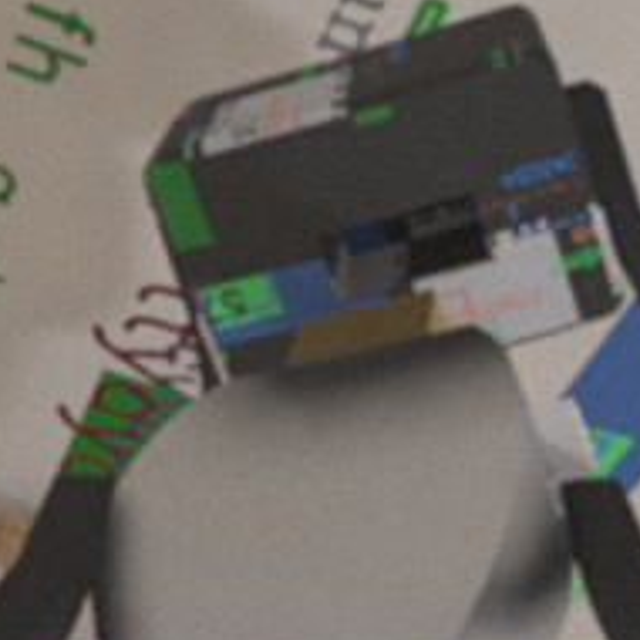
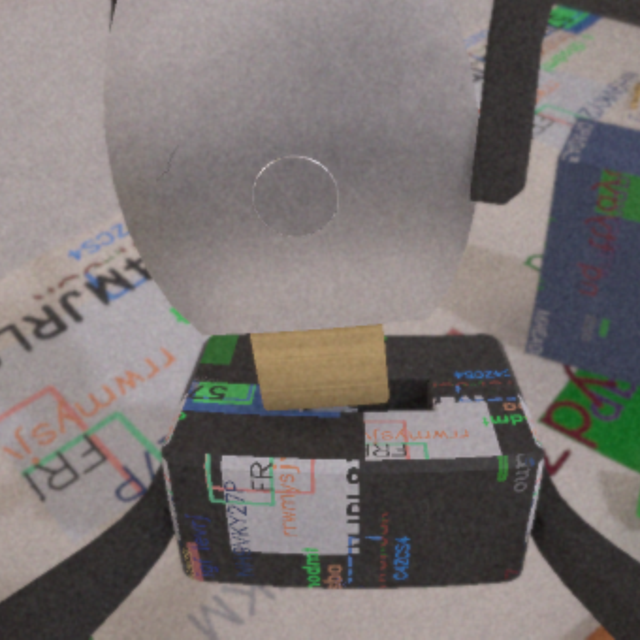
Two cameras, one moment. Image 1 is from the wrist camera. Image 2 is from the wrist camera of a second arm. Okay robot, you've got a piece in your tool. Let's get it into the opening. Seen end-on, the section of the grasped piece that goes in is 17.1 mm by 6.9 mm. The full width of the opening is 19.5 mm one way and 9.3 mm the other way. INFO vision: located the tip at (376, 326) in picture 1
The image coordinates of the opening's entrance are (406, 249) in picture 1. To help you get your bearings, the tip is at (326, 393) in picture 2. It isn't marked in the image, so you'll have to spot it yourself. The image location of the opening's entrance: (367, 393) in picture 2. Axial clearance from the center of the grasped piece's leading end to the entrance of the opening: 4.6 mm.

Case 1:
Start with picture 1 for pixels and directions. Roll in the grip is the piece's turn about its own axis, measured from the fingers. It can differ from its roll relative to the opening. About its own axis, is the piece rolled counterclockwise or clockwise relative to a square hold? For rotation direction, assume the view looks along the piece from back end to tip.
Counterclockwise
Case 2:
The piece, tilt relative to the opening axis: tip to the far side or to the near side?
Near side
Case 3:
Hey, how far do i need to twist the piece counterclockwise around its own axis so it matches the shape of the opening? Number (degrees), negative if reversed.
-1
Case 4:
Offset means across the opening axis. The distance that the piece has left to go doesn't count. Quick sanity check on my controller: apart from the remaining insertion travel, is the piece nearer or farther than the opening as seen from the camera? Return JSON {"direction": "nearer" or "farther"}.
{"direction": "farther"}
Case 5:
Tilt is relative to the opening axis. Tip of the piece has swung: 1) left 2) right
2
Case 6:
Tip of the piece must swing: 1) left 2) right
1
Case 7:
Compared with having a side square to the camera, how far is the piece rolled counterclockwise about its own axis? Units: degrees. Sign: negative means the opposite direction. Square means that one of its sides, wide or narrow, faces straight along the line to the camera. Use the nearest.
+28
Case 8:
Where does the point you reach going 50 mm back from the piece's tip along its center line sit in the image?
(322, 613)
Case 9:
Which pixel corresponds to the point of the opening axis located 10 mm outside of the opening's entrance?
(405, 282)
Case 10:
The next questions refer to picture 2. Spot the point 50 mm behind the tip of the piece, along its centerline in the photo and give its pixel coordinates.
(284, 36)
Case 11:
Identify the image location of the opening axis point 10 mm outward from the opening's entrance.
(368, 337)
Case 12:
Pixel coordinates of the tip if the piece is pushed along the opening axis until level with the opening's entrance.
(327, 419)
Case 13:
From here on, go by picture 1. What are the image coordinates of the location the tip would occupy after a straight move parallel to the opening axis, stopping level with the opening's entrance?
(377, 310)
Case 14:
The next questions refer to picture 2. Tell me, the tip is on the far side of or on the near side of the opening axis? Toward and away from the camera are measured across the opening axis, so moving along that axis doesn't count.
Near side
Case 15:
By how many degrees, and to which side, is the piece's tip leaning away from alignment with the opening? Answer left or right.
5 degrees, right
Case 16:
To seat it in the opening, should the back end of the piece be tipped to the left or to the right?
right
